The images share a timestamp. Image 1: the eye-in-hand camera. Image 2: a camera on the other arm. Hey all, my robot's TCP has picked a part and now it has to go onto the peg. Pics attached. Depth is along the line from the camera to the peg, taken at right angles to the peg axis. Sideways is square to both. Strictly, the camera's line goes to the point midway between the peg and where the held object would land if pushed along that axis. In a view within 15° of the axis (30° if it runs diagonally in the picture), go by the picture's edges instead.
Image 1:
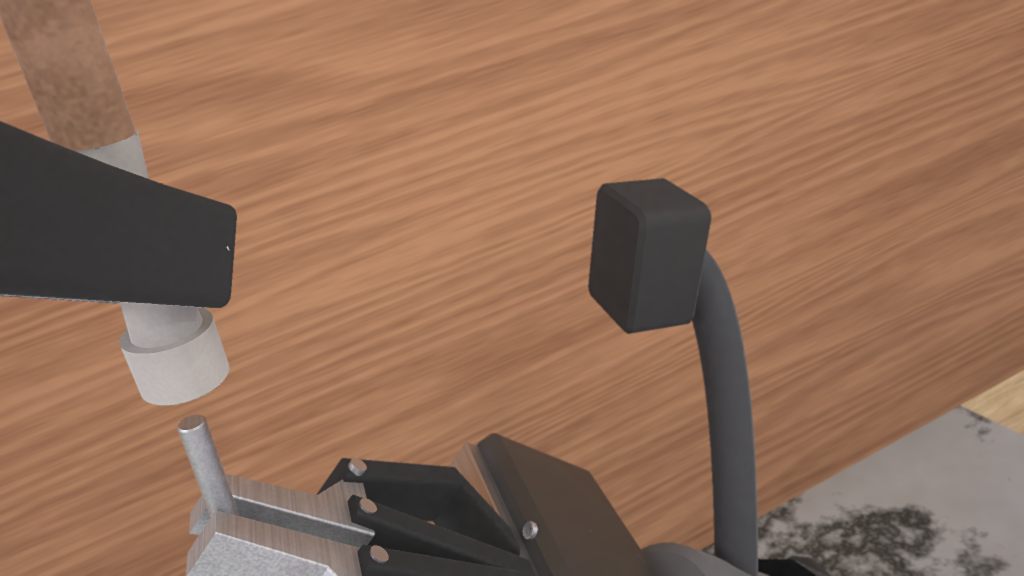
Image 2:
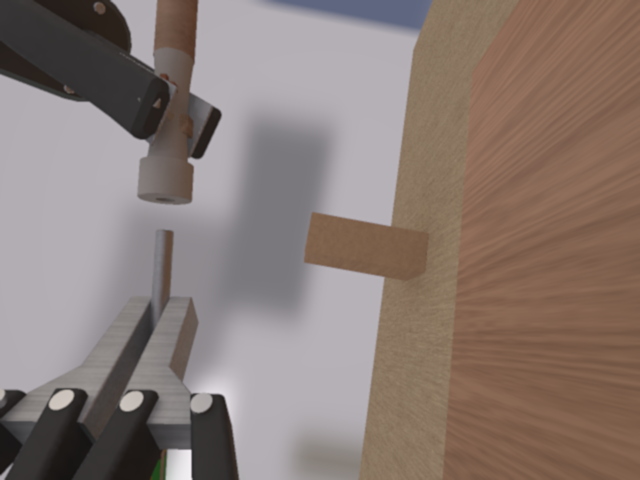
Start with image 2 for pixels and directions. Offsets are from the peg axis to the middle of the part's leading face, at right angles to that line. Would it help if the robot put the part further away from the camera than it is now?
Yes
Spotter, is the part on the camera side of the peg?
Yes
